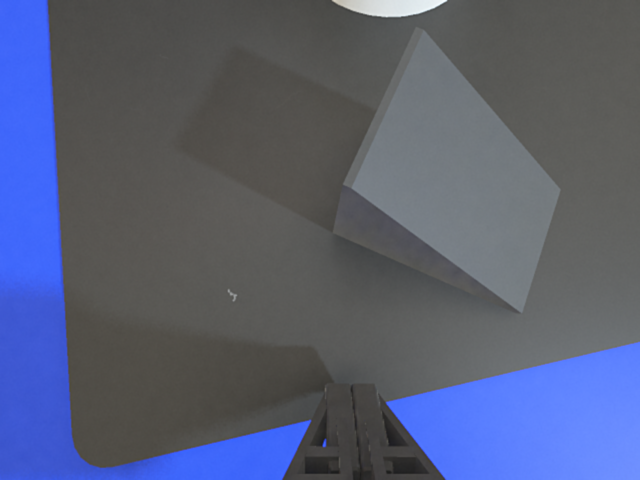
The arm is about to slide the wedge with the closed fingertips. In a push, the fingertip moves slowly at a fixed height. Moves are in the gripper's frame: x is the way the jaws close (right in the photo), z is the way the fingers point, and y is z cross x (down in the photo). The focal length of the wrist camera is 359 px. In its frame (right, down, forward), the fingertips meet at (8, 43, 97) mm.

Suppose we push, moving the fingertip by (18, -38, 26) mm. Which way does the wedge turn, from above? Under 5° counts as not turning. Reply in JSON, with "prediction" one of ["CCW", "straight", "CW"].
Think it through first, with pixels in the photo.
The push goes from (349, 397) to (409, 233).
In the photo, it goes mostly up.
The center of mass is at (434, 185). Projected to the push's height, it's at (429, 191).
The push's line passes through the center of mass.
Pushing up, through the center of mass, slides it with almost no turn.
Answer: {"prediction": "straight"}
